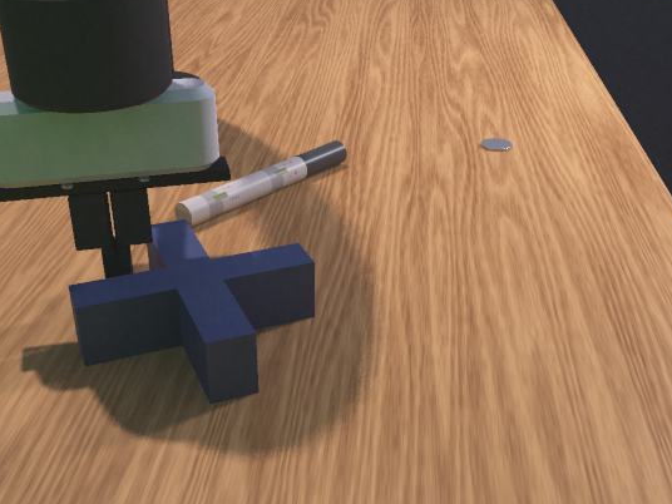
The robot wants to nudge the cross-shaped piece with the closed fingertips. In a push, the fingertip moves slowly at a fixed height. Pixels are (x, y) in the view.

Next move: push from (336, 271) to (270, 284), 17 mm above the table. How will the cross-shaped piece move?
It slides along with almost no turn.

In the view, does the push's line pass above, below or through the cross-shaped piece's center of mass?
Through it

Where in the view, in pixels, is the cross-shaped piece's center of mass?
(196, 301)
